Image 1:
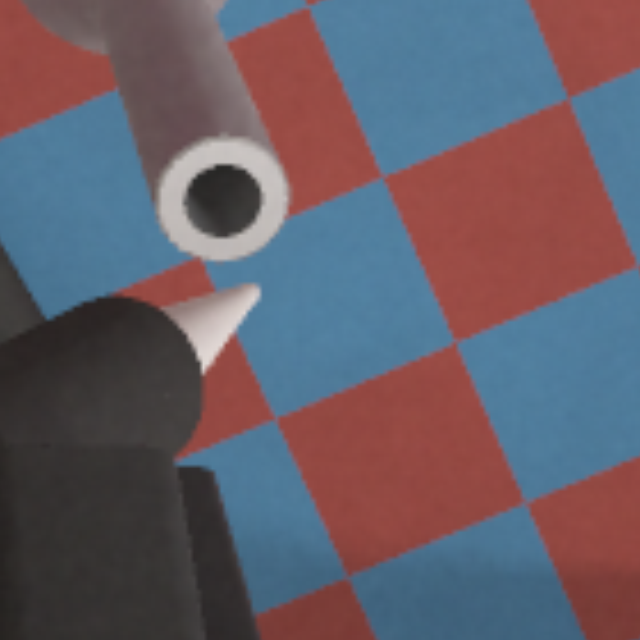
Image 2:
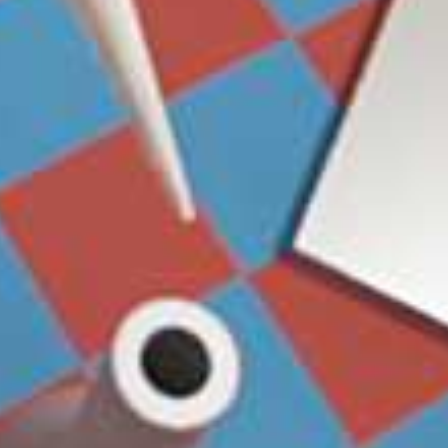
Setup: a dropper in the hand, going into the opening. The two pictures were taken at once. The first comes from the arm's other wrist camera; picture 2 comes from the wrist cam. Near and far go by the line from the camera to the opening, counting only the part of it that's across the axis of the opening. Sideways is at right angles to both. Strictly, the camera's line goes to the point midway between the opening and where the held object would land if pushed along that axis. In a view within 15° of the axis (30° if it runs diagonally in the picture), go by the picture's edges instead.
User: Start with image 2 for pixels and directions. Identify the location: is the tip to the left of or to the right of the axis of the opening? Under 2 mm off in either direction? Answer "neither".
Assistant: Left

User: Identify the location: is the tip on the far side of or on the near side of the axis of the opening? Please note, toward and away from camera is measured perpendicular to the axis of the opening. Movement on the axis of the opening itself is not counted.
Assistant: Far side

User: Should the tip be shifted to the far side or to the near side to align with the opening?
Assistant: Near side

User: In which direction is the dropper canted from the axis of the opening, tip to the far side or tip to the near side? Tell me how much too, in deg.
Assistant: 5.9 degrees to the near side

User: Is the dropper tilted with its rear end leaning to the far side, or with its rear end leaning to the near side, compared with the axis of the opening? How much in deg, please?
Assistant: 5.9 degrees to the far side

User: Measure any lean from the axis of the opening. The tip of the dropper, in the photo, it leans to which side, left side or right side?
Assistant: right

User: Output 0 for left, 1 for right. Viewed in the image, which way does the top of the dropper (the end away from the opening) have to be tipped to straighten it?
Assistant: 1
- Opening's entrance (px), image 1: (223, 200)
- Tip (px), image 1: (251, 291)
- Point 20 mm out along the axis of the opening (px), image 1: (258, 297)
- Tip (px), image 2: (185, 214)
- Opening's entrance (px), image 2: (175, 362)
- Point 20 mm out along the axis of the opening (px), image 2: (207, 309)
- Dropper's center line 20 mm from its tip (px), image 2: (133, 82)
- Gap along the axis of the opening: 30.7 mm
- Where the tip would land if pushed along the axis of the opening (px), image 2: (140, 305)
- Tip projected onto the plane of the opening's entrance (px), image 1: (196, 143)

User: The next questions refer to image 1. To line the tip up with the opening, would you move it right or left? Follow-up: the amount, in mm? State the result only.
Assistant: 0.5 mm right

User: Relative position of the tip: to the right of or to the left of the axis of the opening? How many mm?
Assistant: 0.5 mm left
